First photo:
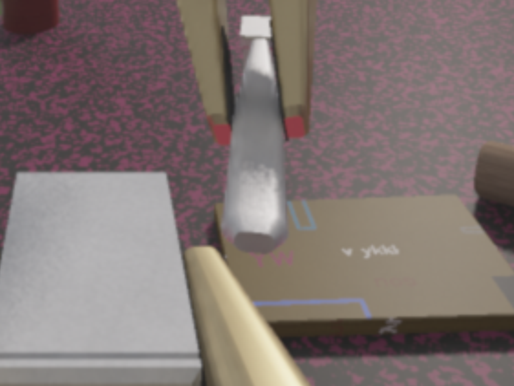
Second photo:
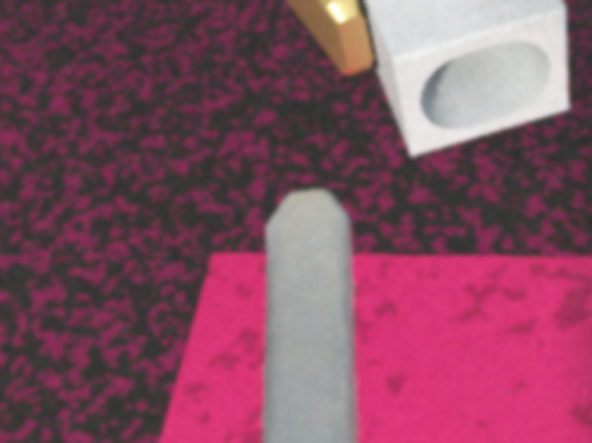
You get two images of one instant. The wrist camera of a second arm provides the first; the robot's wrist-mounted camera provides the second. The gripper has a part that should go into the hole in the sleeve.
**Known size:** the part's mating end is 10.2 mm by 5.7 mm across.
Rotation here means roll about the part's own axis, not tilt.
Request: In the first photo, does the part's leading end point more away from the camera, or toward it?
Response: Toward

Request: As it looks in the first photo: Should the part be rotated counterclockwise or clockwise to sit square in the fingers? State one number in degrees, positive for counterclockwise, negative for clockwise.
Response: 10.9
